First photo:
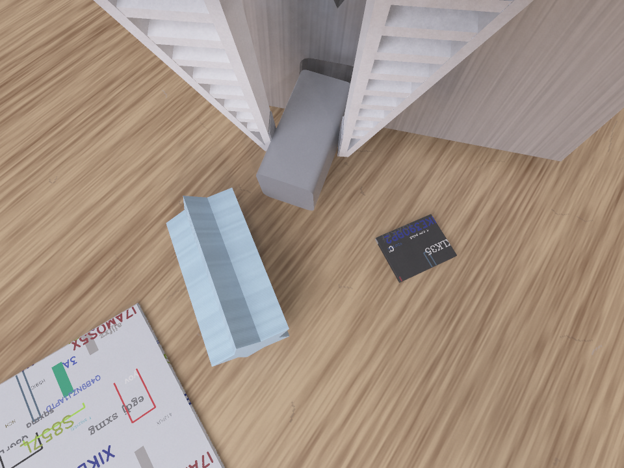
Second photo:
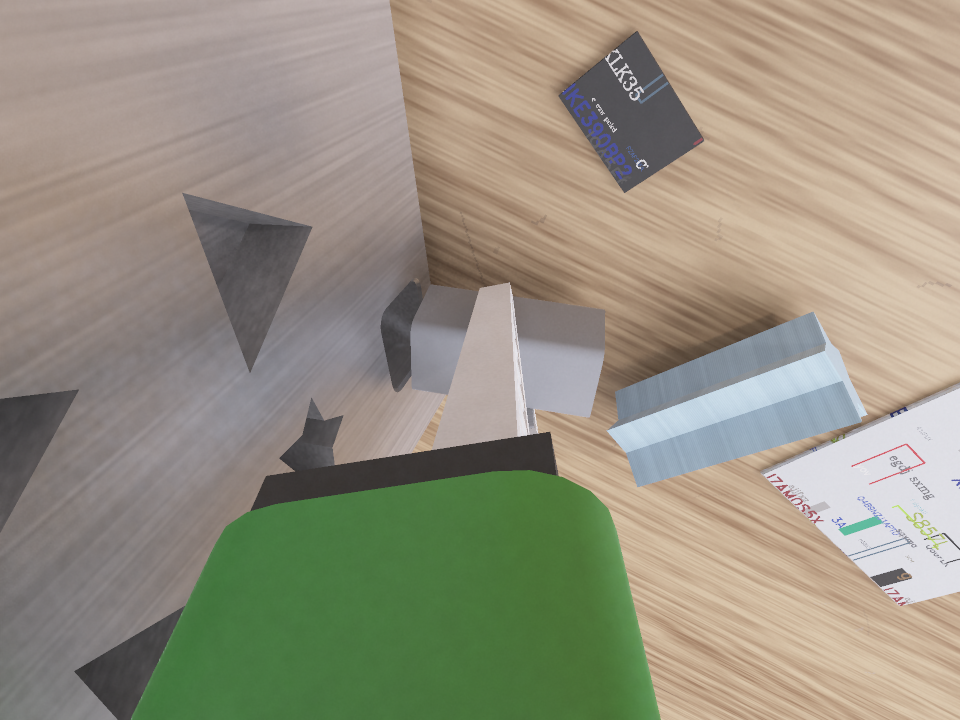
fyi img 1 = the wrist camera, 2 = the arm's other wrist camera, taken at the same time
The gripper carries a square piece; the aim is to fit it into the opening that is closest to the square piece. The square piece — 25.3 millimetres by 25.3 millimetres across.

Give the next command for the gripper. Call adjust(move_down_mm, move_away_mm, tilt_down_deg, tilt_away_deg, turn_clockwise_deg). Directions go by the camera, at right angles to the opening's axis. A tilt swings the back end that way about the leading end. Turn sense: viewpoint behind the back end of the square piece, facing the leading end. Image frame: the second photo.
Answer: adjust(-0.1, 0.2, -3, -12, 2)
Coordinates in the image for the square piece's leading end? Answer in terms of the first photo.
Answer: (326, 93)
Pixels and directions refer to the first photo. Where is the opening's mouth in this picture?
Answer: (328, 86)
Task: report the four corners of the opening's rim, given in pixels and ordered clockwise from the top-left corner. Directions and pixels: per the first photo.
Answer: (301, 58), (360, 69), (352, 110), (300, 100)
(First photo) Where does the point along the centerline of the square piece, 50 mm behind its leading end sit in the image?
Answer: (289, 186)
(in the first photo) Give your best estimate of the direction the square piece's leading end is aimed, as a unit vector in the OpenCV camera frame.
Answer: [0.34, -0.91, 0.25]
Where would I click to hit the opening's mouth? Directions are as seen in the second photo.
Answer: (407, 334)
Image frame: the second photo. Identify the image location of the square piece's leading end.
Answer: (422, 336)
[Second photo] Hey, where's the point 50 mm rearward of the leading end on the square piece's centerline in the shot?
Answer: (585, 361)
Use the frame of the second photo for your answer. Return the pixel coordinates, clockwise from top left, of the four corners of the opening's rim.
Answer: (417, 276), (429, 347), (395, 394), (380, 318)
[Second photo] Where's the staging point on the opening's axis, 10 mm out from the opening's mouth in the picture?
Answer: (437, 337)
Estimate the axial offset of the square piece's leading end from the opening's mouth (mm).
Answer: 5.2 mm
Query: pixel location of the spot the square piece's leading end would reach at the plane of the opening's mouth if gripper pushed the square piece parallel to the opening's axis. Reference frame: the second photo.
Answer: (406, 334)
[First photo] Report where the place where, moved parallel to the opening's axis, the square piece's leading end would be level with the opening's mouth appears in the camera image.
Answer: (328, 85)
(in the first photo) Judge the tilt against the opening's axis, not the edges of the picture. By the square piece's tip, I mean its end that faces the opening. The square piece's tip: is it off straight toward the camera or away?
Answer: Toward, by 8.9°.
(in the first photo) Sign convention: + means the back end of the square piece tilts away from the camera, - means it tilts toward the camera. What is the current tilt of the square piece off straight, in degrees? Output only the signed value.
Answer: +8.9
